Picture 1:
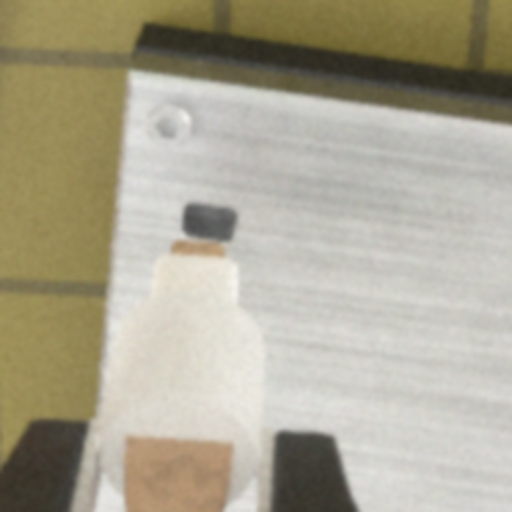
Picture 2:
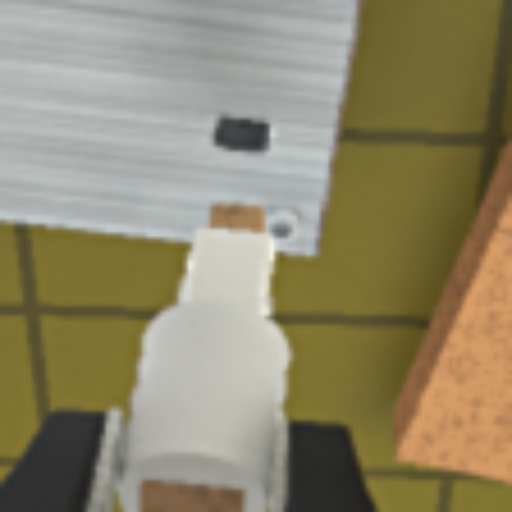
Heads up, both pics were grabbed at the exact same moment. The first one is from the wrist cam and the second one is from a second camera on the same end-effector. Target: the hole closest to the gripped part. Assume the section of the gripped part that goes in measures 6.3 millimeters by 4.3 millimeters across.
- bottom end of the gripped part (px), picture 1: (197, 257)
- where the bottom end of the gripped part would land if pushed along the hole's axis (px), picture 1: (208, 211)
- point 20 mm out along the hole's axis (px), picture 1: (194, 290)
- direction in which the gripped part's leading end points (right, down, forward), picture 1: [-0.01, -0.48, 0.88]
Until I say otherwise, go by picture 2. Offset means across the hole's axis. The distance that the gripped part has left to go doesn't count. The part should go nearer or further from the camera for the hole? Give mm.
Nearer, 2 mm.
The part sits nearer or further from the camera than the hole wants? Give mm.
Further, 2 mm.
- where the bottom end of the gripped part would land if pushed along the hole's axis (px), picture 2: (243, 147)
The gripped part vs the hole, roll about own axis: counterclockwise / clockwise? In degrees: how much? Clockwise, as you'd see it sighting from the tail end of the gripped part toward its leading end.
counterclockwise, 3°
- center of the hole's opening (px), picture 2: (242, 136)
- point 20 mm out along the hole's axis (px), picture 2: (234, 237)
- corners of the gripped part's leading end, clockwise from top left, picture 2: (211, 200), (266, 205), (264, 236), (210, 231)
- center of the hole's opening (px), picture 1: (209, 223)
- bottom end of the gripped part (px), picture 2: (238, 218)
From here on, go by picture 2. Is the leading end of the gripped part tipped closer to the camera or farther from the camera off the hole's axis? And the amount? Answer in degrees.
0°
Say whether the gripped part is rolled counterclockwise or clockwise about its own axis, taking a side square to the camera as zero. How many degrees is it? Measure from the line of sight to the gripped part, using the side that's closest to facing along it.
counterclockwise, 5°
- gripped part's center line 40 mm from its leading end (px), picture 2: (198, 464)
